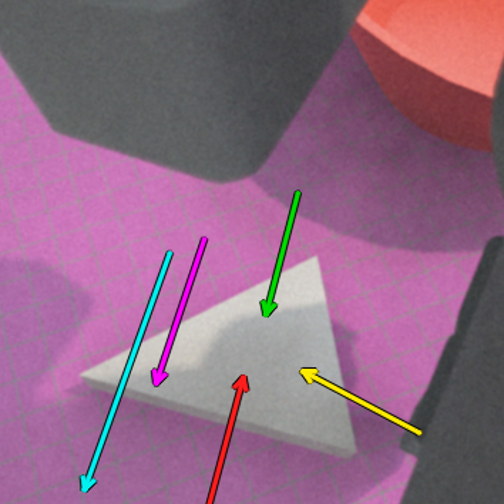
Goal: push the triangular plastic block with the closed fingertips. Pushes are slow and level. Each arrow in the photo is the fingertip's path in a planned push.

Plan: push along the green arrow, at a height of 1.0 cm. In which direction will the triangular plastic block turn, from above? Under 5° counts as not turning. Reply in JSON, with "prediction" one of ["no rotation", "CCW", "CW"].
{"prediction": "CW"}
